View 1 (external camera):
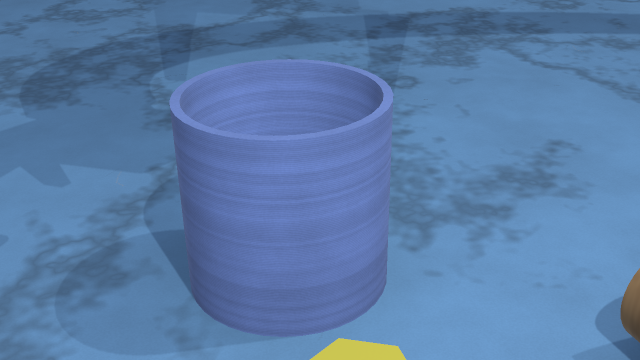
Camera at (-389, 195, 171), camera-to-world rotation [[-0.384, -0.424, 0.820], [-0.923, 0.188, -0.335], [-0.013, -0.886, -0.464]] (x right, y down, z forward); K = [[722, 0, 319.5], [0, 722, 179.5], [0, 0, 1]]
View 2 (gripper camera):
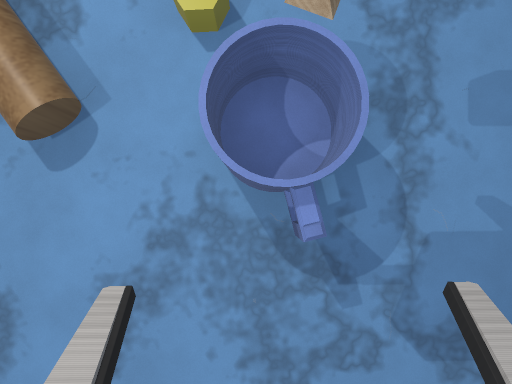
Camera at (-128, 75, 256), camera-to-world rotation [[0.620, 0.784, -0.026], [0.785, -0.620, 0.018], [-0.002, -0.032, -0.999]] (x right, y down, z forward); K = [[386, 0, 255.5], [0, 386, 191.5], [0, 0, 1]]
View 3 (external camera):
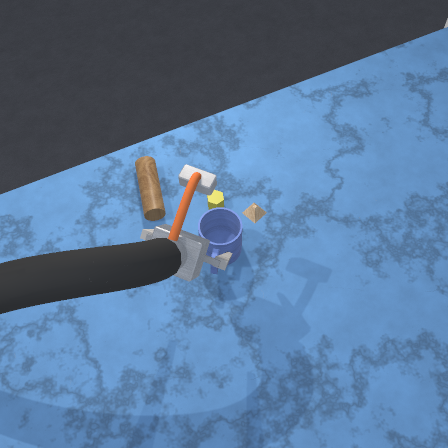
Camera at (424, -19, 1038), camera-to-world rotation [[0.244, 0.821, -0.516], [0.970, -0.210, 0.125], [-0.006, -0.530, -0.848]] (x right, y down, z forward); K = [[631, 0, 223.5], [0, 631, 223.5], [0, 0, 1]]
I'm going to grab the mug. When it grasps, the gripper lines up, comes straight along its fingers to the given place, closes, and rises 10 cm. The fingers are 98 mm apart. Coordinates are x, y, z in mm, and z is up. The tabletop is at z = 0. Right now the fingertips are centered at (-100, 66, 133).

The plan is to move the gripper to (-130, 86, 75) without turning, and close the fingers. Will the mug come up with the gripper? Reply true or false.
false

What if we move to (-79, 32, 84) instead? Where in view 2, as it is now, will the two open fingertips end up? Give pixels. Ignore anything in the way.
(137, 353) and (359, 350)
